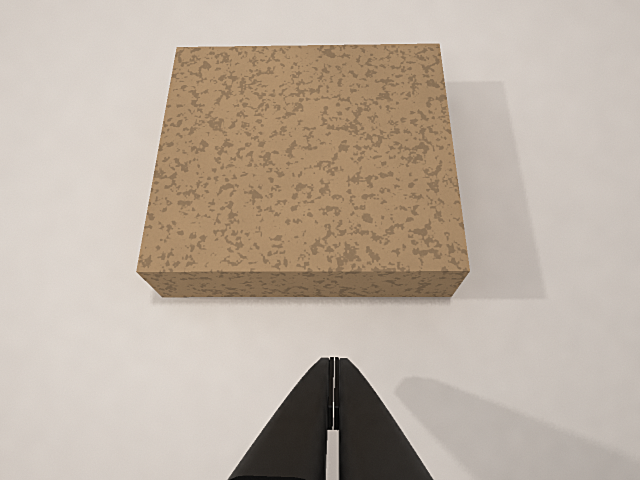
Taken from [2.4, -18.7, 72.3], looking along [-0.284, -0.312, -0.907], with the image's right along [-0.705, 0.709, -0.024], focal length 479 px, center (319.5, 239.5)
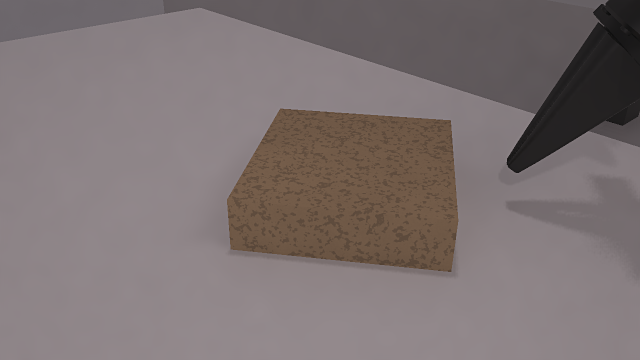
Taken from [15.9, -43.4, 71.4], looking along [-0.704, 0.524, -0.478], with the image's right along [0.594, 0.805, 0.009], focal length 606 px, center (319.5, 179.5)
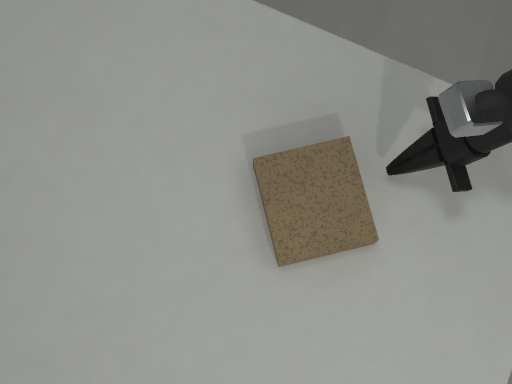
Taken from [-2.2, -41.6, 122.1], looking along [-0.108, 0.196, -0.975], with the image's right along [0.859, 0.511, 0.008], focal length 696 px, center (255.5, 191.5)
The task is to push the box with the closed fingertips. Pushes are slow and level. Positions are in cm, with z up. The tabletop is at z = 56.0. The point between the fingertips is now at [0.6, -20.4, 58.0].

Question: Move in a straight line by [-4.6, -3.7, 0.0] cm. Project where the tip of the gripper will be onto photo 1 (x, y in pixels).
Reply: [350, 194]

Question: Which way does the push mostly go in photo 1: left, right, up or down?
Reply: up

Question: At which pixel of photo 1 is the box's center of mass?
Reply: [306, 165]

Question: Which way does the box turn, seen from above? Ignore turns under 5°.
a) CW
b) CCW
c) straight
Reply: b

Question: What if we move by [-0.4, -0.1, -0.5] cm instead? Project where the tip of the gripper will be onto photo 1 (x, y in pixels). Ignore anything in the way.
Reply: [341, 356]

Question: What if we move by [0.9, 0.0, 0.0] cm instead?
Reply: [313, 389]

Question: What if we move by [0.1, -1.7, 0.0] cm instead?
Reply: [292, 327]
